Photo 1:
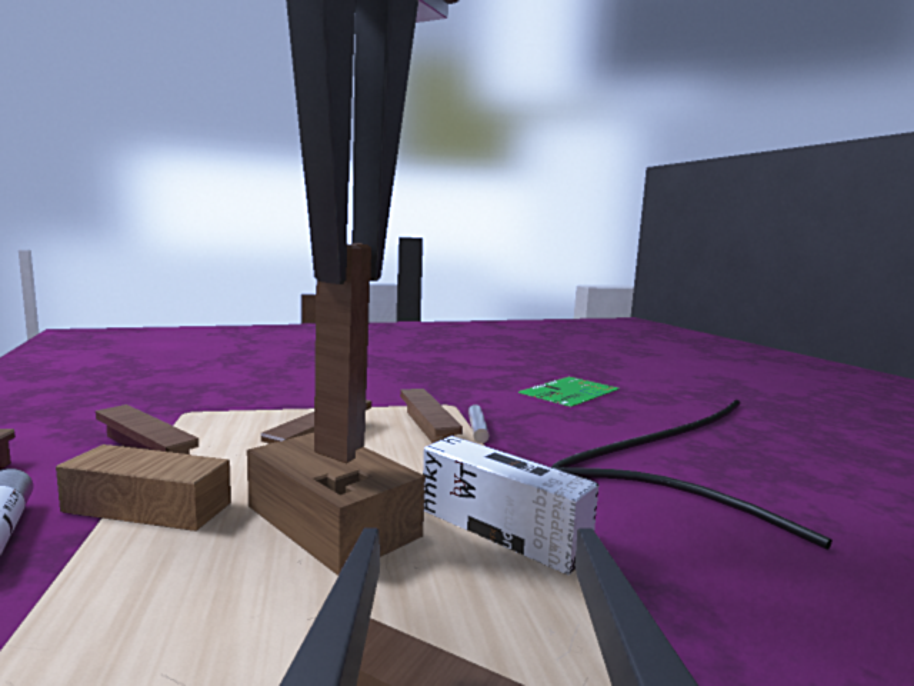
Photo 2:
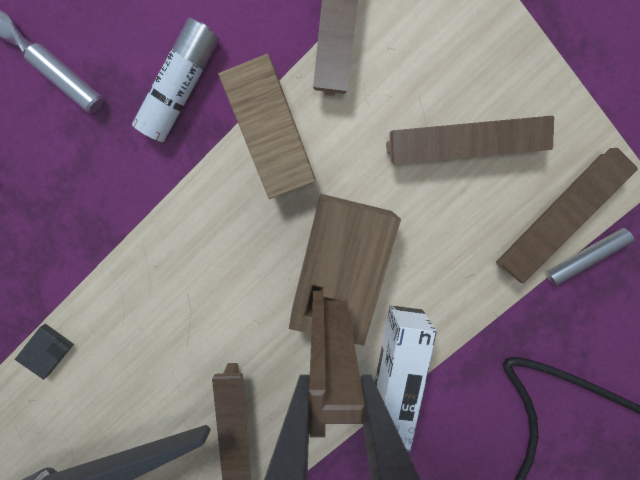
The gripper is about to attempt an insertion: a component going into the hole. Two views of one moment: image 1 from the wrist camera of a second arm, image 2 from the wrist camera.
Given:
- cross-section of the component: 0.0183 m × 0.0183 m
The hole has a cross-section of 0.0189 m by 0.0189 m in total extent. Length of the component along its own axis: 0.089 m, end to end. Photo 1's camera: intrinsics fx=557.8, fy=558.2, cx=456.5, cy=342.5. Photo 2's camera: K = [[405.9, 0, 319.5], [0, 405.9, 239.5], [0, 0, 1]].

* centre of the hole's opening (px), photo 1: [346, 479]
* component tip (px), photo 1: [344, 452]
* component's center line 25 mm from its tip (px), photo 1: [345, 397]
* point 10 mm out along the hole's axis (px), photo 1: [346, 457]
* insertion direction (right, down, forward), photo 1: [-0.04, 0.98, 0.19]
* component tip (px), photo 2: [330, 306]
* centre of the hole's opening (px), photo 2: [324, 305]
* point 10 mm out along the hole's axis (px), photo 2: [325, 312]
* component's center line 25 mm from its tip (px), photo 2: [331, 327]
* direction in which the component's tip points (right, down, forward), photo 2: [0.00, -0.25, 0.97]
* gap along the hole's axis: 10.5 mm
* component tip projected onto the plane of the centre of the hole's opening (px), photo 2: [329, 299]
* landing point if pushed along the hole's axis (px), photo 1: [344, 475]
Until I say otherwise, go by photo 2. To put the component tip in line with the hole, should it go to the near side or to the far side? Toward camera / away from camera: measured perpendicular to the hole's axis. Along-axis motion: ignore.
far side
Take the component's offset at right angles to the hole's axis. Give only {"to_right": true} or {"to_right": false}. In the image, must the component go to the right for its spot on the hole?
{"to_right": false}
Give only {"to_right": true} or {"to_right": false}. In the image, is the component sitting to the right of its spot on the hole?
{"to_right": true}
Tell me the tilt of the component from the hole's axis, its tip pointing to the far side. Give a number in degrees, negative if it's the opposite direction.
-2
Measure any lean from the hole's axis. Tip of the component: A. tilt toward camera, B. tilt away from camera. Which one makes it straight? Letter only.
B
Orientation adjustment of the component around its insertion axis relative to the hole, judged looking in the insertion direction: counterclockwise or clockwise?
clockwise
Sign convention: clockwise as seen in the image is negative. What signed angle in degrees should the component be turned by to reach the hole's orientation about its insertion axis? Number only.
-14
